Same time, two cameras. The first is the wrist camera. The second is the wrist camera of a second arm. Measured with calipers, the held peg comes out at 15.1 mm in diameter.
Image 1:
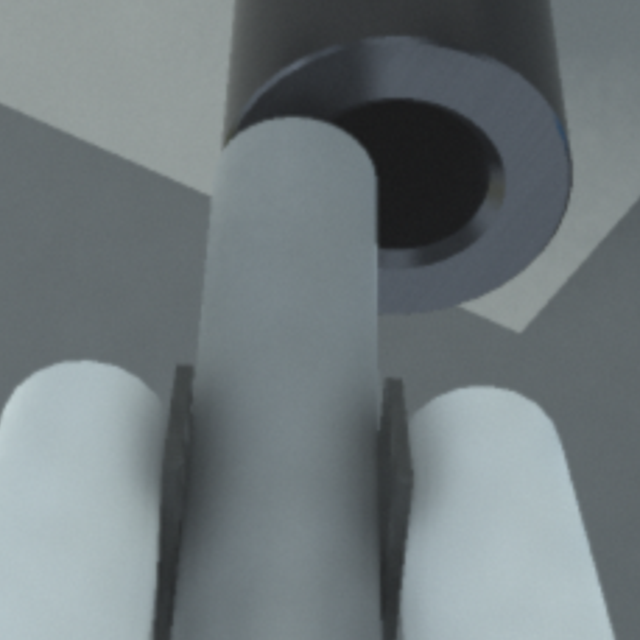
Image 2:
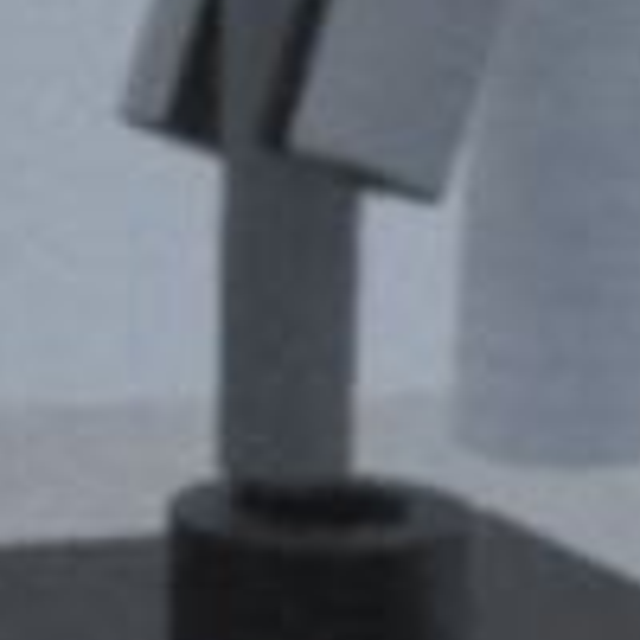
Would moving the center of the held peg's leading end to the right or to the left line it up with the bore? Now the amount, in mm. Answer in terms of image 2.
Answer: 4.7 mm right

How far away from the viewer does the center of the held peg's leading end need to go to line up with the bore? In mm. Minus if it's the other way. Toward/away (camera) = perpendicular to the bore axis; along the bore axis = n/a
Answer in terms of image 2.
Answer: -8.6

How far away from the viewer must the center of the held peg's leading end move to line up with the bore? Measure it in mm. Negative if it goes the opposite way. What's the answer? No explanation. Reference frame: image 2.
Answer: -8.6

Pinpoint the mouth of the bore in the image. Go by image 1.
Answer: (396, 187)

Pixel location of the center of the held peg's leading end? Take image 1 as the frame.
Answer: (295, 169)

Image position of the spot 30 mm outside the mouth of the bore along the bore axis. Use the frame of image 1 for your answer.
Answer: (401, 412)

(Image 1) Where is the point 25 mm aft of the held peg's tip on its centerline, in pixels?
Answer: (288, 353)

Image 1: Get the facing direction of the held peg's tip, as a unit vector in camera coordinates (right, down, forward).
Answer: [-0.01, -0.68, 0.73]

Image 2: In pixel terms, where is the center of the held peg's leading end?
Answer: (284, 483)

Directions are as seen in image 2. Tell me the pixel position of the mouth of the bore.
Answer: (327, 505)

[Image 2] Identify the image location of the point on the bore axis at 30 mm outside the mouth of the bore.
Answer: (336, 227)

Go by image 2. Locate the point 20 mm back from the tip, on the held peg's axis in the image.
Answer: (289, 305)

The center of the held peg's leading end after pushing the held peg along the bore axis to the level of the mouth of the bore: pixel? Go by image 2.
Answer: (284, 485)

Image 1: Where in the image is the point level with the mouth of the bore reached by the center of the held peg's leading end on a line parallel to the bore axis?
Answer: (295, 168)

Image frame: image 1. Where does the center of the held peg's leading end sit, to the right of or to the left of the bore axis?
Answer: left

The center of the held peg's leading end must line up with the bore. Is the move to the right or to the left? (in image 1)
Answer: right

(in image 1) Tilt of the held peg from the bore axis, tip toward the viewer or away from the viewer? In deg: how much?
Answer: 0.0°

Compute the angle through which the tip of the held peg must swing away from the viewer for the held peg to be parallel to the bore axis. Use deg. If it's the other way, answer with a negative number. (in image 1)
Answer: 0.0
